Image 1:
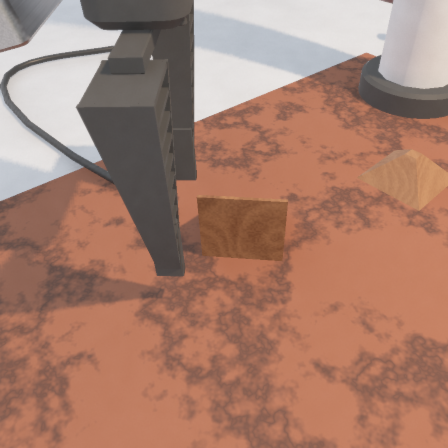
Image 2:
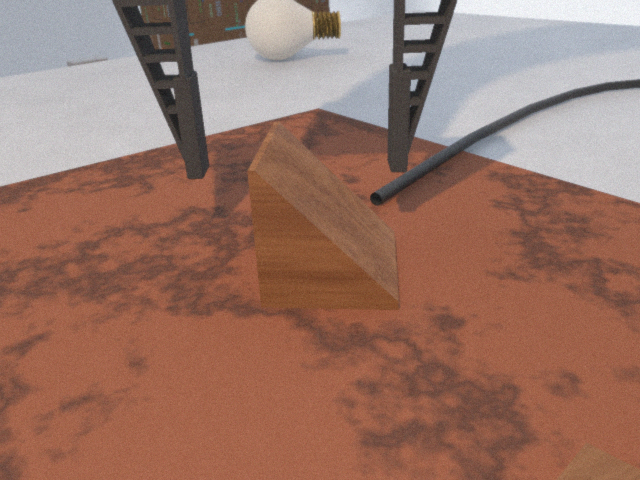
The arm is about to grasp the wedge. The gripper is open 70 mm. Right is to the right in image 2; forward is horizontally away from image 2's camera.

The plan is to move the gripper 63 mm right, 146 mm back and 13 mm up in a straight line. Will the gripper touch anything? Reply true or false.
true
